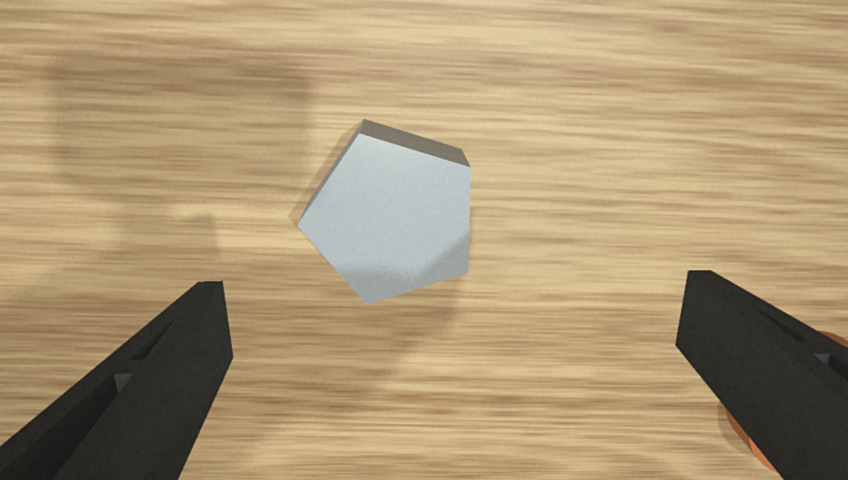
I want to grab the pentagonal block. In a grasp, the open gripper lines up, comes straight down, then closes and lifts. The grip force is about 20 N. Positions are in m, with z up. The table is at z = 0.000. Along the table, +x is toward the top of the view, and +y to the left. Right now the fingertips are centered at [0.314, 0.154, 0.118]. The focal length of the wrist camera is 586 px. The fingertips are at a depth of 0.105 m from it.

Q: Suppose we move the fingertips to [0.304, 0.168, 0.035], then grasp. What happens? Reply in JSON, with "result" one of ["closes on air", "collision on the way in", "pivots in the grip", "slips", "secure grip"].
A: {"result": "closes on air"}

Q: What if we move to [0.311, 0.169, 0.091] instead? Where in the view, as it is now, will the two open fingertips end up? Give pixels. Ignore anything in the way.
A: [192, 273] and [558, 265]

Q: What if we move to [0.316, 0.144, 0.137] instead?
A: [258, 370] and [801, 354]
